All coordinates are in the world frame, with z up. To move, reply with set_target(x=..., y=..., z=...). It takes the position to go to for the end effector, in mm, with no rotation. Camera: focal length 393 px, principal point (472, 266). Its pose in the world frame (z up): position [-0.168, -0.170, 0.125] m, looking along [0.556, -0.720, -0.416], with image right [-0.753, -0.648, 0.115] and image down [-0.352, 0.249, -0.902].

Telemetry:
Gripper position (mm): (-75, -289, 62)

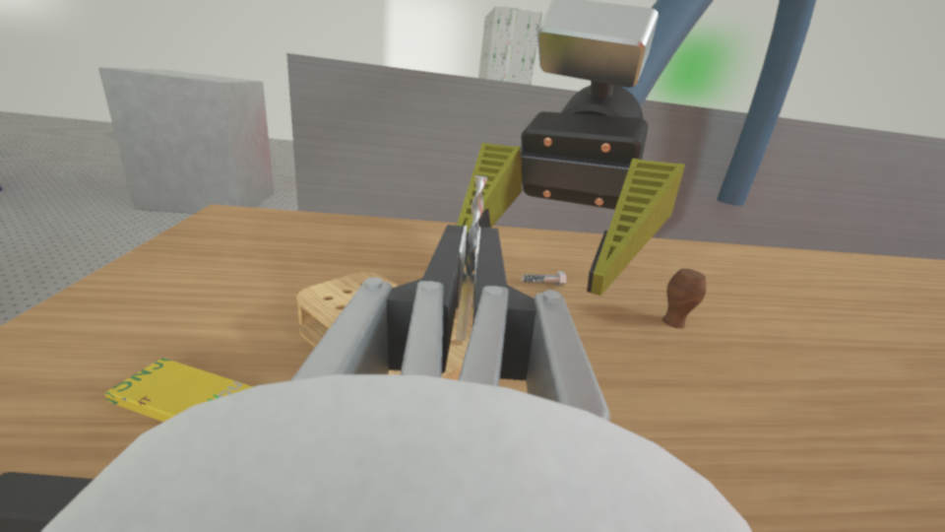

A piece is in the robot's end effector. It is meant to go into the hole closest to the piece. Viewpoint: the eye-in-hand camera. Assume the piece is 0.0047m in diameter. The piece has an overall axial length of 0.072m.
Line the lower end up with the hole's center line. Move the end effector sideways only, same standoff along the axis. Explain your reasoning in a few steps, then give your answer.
Now at (-75, -289, 62)
Move by (2, 0, 0)
x: -75 + 2 = -73
y: -289 + 0 = -289
z: 62 + 0 = 62
Final answer: set_target(x=-73, y=-289, z=62)
